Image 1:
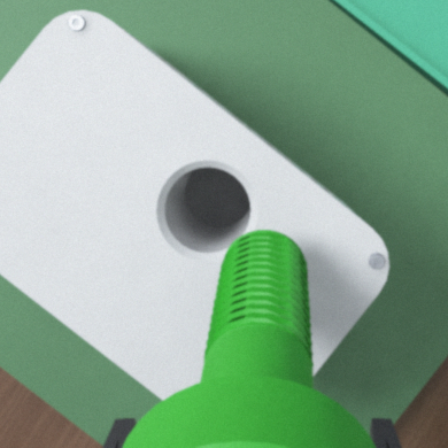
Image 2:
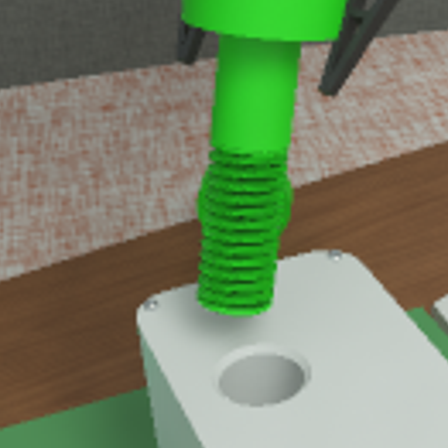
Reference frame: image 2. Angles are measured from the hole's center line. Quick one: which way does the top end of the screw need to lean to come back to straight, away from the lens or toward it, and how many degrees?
Toward the lens, 12°
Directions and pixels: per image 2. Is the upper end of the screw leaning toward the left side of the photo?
No
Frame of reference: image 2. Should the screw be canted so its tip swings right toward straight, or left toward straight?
Right
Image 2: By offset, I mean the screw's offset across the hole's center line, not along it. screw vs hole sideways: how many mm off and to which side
5 mm, left
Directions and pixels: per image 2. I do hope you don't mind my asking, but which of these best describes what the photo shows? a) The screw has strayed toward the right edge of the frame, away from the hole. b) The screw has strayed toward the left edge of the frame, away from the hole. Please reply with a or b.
b
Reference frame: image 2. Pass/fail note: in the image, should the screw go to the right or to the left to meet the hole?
To the right
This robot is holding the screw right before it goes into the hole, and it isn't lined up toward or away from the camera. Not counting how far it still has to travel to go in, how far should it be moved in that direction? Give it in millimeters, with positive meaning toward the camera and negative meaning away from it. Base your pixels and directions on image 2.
+18 mm
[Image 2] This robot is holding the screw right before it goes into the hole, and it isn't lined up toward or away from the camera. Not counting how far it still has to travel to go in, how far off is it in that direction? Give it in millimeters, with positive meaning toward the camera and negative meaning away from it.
-18 mm
